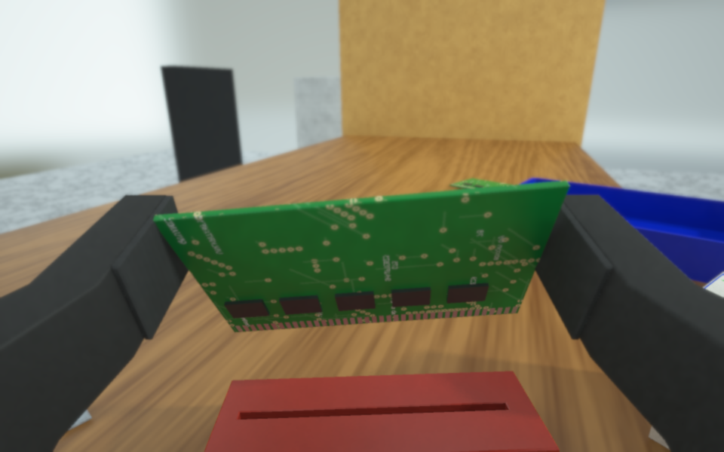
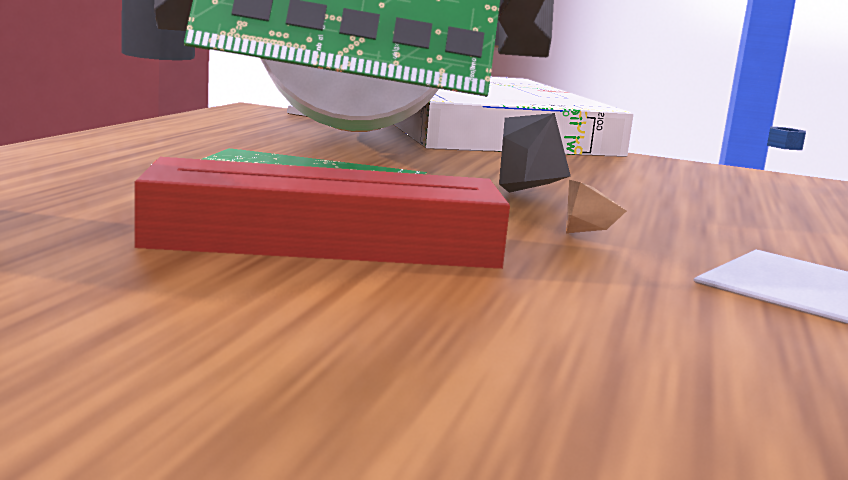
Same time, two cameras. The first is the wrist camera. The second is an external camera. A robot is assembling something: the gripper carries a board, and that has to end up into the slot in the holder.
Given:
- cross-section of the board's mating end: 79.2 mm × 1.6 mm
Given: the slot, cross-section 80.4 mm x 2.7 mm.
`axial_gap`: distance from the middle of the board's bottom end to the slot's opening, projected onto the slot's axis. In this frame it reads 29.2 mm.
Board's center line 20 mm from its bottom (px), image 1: (367, 282)
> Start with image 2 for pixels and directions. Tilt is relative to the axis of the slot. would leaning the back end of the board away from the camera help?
no
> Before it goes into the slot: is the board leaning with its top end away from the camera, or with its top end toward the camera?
away
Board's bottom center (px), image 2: (337, 70)
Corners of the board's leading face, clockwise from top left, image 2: (190, 44), (481, 93), (480, 96), (191, 47)
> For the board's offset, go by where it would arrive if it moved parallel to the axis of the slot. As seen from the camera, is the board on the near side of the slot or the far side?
near
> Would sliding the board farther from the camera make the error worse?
No
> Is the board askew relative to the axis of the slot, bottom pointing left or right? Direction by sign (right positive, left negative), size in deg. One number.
-6
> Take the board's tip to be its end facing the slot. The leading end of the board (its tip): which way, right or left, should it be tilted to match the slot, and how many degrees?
Right, 6°
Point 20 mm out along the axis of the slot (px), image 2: (335, 105)
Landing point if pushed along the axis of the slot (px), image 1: (373, 404)
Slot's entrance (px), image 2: (330, 179)
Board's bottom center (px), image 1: (373, 320)
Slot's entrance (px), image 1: (374, 410)
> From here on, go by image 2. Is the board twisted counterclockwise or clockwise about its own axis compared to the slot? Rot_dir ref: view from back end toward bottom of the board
Clockwise
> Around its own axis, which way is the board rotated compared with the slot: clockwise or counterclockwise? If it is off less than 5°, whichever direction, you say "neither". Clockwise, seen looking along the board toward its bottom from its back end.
neither
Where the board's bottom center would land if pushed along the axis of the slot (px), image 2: (331, 181)
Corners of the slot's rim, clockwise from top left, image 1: (242, 411), (503, 402), (506, 409), (239, 418)
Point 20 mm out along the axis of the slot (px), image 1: (374, 354)
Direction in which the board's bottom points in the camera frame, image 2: [-0.13, 0.96, -0.26]
